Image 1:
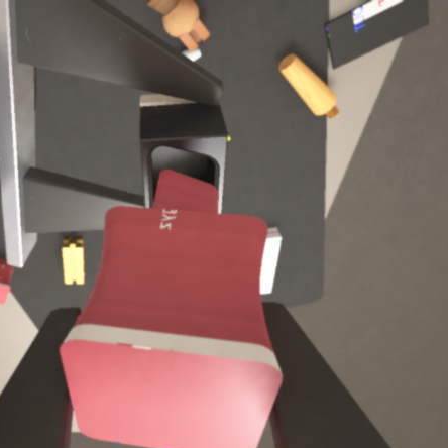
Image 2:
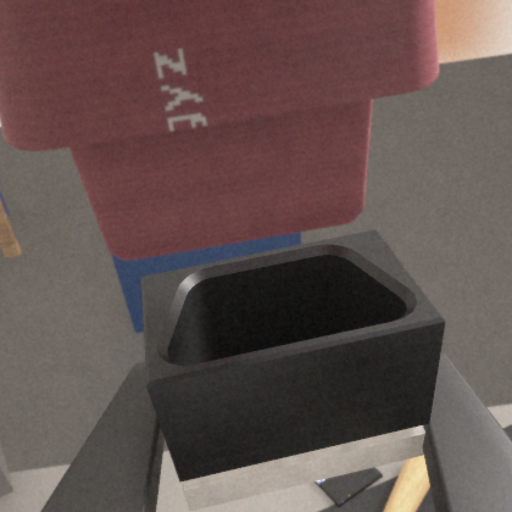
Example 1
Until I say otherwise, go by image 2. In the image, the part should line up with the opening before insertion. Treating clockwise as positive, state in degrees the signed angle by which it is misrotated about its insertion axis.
+3°

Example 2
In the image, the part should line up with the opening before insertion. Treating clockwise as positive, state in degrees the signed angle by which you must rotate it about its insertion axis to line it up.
-3°

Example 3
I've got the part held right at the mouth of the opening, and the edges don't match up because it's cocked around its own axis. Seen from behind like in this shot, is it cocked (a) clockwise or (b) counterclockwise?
a

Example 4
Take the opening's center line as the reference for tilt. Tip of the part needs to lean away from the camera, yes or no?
No

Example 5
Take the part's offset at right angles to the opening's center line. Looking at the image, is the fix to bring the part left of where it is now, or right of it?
The fix is to bring it right.

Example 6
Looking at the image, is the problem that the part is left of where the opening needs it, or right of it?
It's left of it.

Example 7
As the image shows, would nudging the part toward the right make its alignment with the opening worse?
No
